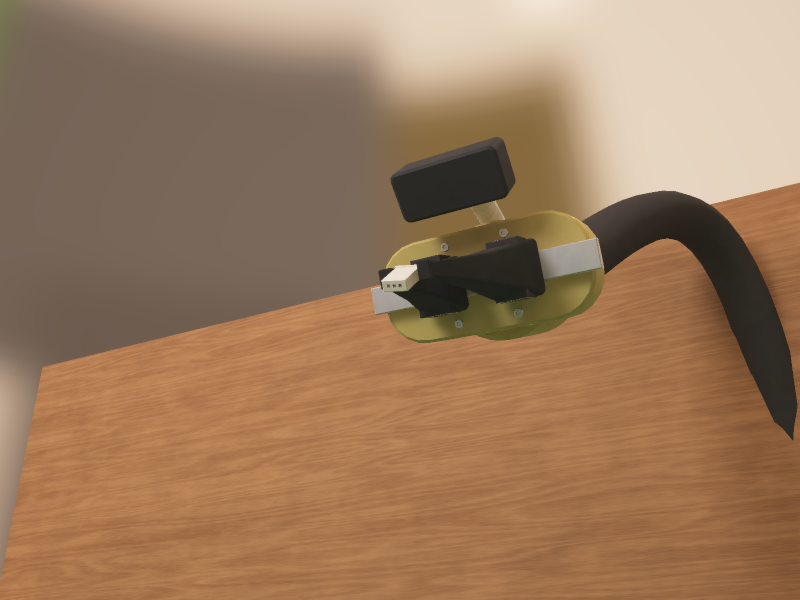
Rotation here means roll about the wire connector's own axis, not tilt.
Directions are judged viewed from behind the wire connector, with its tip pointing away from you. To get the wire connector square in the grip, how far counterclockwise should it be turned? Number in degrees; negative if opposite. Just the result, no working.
-9.2
